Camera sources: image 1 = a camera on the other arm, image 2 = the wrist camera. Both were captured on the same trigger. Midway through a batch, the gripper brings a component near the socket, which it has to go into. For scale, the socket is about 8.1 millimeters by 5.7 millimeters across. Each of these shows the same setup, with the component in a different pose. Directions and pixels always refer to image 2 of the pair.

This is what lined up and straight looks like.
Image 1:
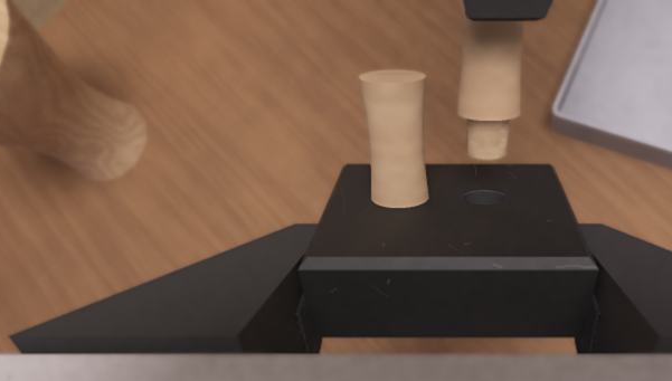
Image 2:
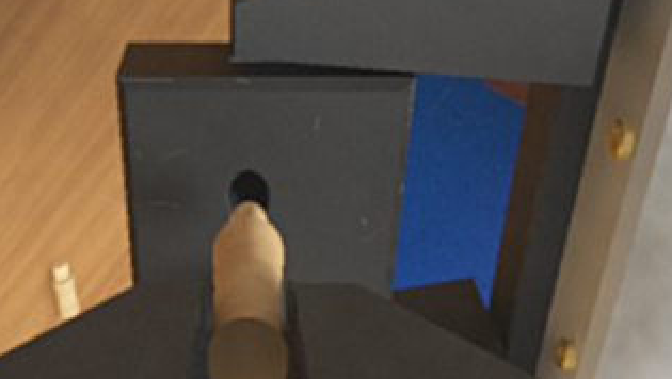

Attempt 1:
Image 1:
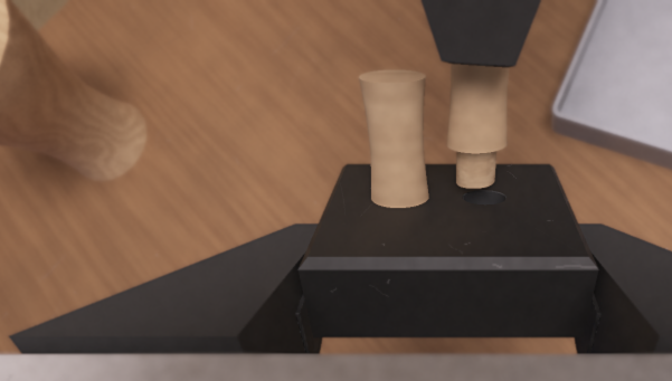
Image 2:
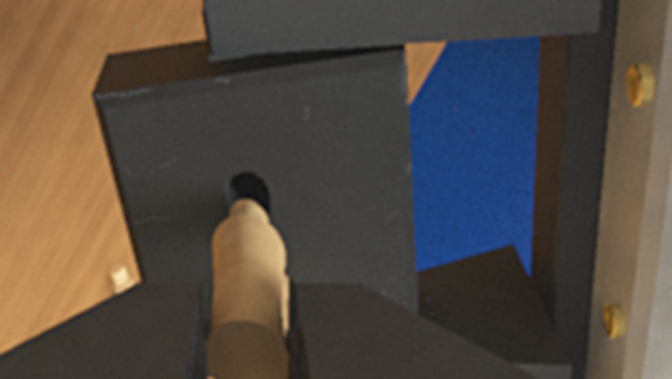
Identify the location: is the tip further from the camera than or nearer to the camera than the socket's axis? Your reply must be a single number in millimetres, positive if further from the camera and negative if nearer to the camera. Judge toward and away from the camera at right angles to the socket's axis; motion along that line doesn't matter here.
1.8
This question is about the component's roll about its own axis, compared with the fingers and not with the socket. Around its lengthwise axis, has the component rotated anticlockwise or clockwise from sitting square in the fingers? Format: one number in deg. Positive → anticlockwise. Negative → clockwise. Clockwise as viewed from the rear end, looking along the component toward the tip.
20
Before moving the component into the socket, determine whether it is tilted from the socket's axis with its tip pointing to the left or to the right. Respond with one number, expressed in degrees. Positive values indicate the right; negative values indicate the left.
0
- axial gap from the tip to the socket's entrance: 3.0 mm

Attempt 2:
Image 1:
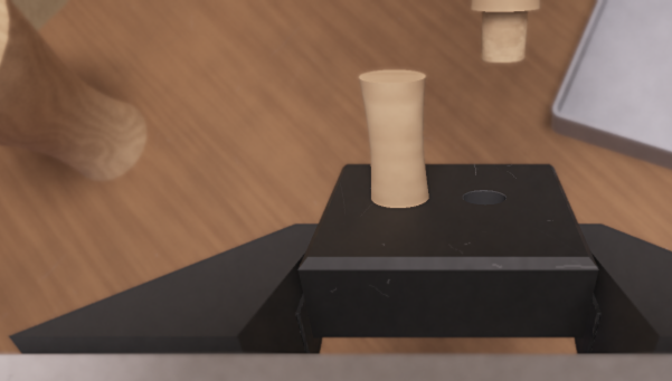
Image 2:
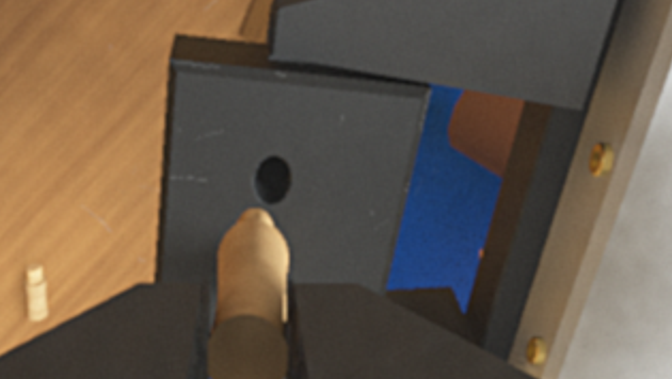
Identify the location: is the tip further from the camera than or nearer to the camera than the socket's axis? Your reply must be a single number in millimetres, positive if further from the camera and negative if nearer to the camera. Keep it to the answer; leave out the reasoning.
-2.7
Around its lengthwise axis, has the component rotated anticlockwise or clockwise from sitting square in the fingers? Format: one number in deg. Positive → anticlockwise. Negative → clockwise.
-1
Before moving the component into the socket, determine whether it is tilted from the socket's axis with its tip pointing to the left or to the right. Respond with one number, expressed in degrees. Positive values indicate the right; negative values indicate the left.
2
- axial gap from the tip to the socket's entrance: 23.8 mm

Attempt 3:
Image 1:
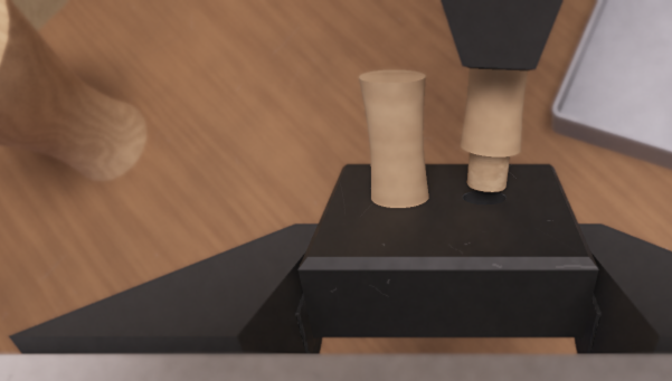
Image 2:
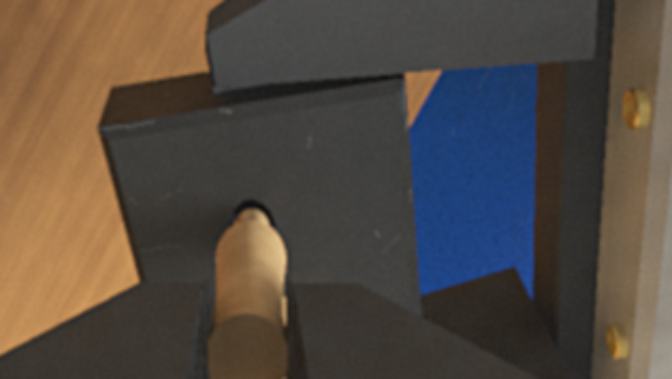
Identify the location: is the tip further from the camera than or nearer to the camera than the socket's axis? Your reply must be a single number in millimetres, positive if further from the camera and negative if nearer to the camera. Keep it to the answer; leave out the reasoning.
-0.2
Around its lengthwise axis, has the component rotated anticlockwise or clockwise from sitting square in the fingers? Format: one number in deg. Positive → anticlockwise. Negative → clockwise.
0
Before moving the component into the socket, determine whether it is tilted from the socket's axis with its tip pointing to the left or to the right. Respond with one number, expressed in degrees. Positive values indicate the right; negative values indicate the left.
1
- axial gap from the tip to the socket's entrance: 2.3 mm

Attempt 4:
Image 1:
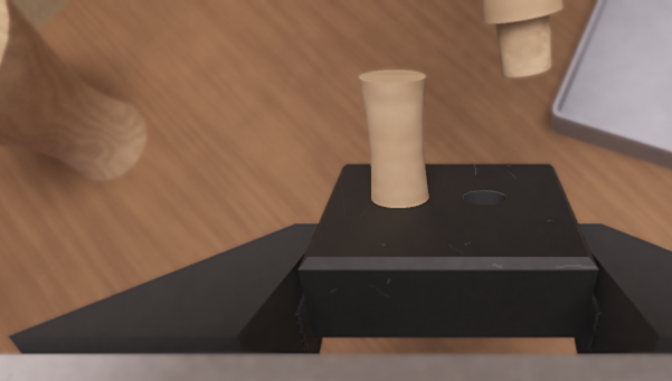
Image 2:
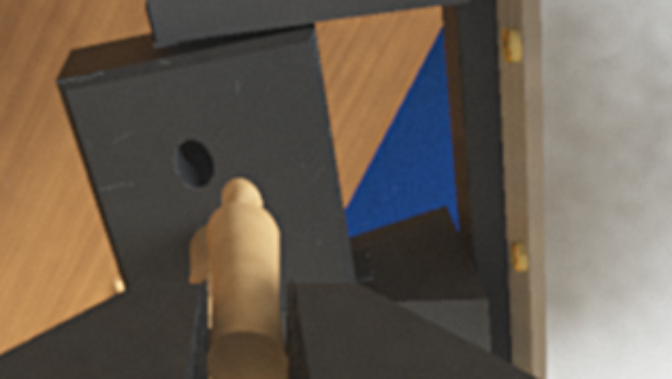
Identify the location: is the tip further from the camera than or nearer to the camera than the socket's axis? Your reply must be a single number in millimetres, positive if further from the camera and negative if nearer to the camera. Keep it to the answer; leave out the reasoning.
-6.7
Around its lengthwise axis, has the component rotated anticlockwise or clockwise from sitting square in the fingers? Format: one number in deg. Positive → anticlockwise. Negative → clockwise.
14
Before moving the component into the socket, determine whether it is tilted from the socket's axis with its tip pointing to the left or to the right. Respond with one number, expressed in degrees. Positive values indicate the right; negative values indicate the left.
-3
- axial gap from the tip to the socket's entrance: 24.7 mm

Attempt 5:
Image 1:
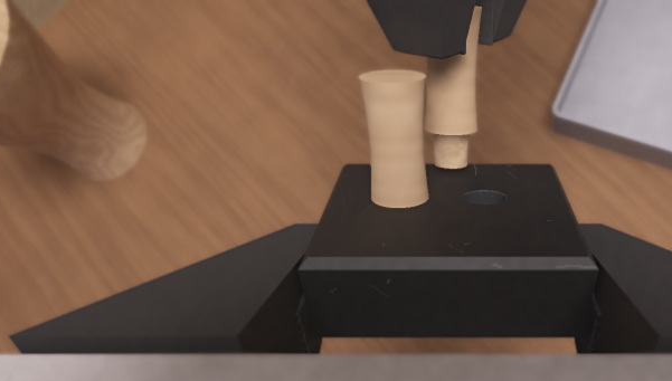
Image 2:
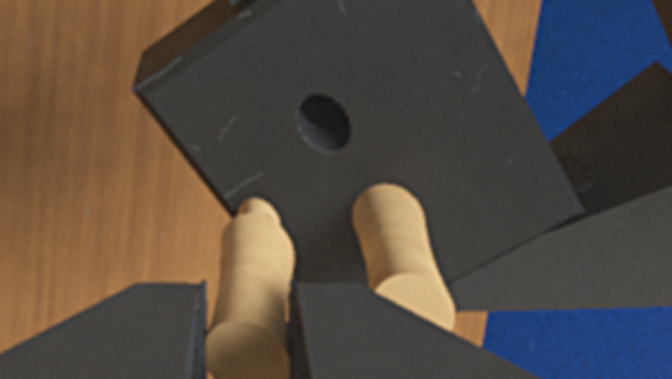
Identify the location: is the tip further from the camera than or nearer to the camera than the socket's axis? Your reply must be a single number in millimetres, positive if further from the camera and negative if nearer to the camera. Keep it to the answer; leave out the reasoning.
12.1
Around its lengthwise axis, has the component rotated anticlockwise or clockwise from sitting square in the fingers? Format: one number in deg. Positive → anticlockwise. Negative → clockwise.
24
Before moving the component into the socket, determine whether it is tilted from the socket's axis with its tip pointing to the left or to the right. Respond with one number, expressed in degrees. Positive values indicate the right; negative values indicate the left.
3
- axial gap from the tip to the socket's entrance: 0.7 mm
